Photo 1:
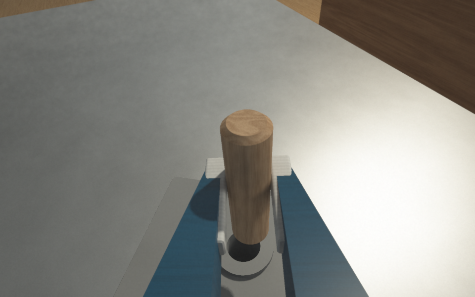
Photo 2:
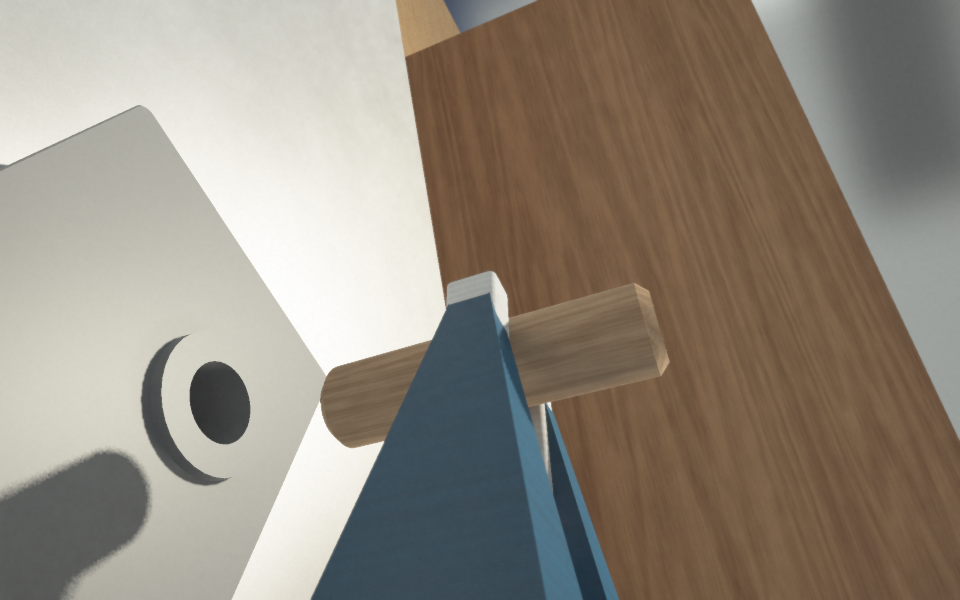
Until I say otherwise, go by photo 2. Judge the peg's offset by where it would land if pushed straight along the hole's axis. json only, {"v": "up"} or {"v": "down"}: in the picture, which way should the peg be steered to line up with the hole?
{"v": "up"}

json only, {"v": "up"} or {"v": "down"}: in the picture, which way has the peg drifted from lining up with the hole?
{"v": "down"}

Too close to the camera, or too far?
Too close.
